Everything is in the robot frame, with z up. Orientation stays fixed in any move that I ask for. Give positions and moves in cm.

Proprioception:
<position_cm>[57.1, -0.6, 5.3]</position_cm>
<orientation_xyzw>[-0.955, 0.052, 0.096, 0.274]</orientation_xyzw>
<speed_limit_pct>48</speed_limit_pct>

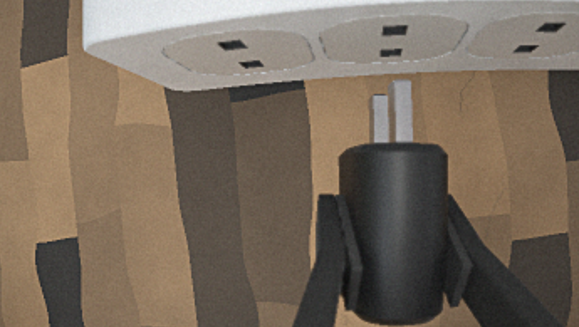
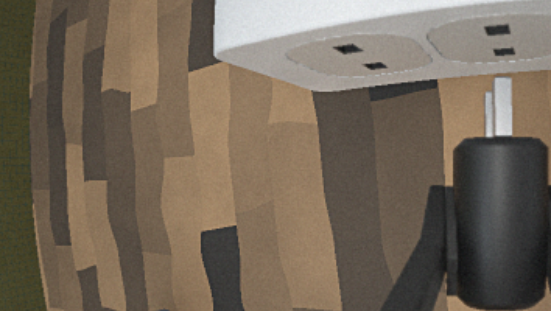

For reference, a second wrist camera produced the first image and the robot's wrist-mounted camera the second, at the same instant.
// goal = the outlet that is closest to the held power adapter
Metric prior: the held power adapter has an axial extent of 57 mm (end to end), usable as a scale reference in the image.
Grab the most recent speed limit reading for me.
48%
